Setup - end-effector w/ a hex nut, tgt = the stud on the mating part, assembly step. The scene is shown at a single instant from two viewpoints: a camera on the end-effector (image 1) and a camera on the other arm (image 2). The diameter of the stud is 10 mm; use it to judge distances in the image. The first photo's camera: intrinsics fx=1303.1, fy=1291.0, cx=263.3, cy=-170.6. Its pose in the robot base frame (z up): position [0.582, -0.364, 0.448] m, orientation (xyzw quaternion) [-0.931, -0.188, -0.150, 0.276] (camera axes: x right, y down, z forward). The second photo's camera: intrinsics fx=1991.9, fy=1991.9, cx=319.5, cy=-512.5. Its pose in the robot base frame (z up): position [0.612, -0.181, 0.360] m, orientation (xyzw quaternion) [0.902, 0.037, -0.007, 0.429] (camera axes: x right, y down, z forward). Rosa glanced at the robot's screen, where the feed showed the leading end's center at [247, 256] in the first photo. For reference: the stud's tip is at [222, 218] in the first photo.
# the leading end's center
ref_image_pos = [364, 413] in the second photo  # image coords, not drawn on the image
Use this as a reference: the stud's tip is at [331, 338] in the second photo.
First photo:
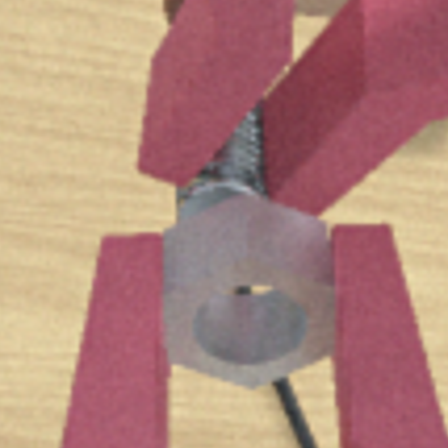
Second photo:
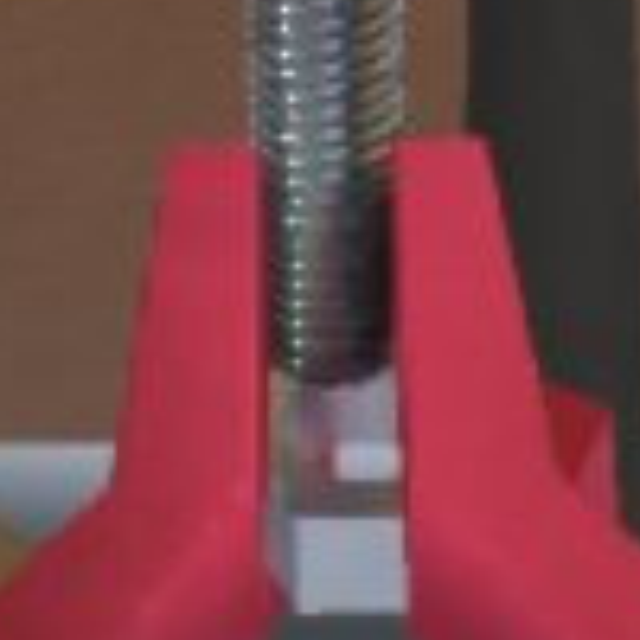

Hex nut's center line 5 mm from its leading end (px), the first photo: [248, 296]
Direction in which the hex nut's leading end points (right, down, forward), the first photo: [-0.04, -0.49, 0.87]
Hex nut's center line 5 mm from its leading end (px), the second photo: [365, 469]
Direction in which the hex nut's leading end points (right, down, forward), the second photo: [-0.02, -0.93, -0.37]
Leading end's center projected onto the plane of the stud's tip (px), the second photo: [363, 353]
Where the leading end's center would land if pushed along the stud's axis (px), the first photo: [245, 217]
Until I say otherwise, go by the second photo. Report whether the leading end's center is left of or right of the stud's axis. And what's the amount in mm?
2.1 mm right
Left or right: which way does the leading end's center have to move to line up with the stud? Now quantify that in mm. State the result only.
2.1 mm left
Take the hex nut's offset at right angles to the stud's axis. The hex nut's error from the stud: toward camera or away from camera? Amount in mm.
Toward camera, 1.3 mm.
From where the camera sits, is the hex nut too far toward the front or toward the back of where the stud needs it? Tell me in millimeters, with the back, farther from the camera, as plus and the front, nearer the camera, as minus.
-1.3 mm
